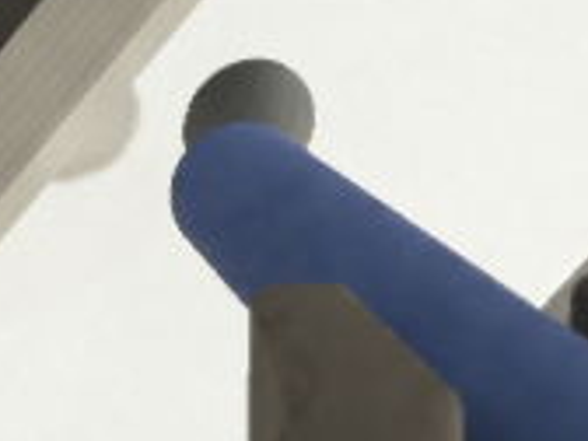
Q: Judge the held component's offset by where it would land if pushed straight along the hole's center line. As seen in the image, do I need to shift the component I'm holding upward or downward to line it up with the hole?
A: upward
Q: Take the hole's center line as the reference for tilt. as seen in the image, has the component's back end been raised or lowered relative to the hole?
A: it's been raised.
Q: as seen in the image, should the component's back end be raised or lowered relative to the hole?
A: it should be lowered.
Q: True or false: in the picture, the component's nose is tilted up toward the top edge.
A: False
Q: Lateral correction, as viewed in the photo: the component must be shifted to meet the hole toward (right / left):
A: Right
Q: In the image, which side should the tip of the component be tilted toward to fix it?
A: Left
